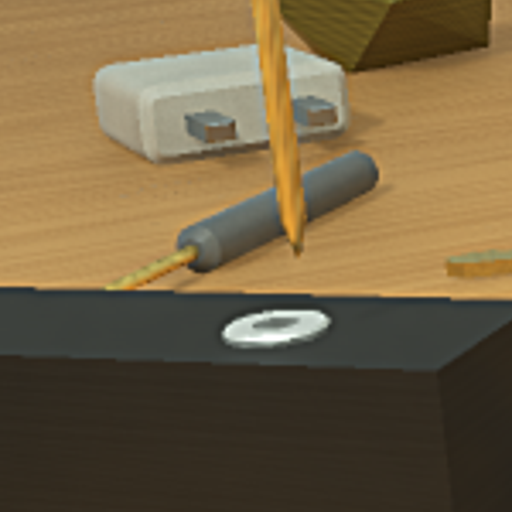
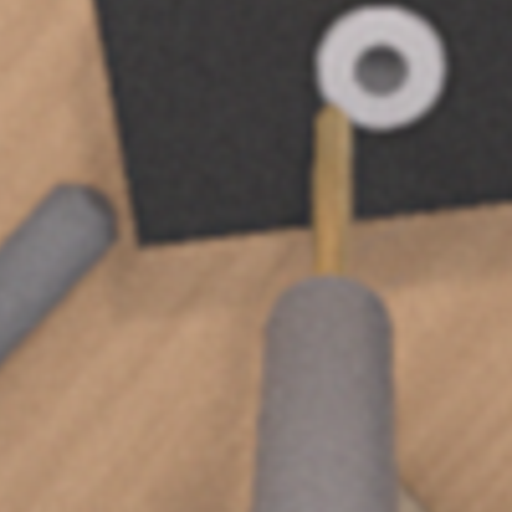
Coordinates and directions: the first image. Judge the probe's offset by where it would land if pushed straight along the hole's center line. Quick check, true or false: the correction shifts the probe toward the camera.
False

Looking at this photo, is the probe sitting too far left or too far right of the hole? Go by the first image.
It's sitting too far right.

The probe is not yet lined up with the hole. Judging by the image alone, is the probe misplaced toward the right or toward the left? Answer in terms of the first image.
Toward the right
